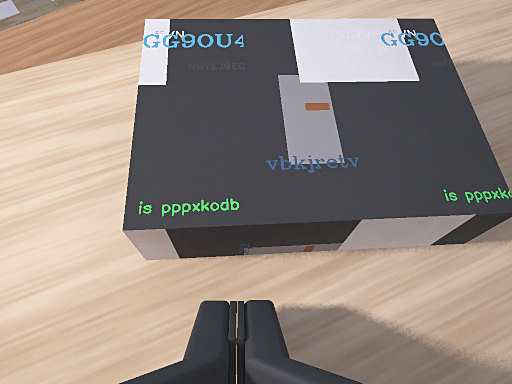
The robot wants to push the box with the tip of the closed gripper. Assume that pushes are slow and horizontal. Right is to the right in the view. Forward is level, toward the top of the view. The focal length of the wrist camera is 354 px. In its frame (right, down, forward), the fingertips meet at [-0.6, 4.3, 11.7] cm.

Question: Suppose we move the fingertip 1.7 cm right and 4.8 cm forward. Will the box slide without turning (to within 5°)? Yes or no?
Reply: Yes

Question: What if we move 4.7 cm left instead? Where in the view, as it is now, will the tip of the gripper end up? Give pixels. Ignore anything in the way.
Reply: [93, 321]
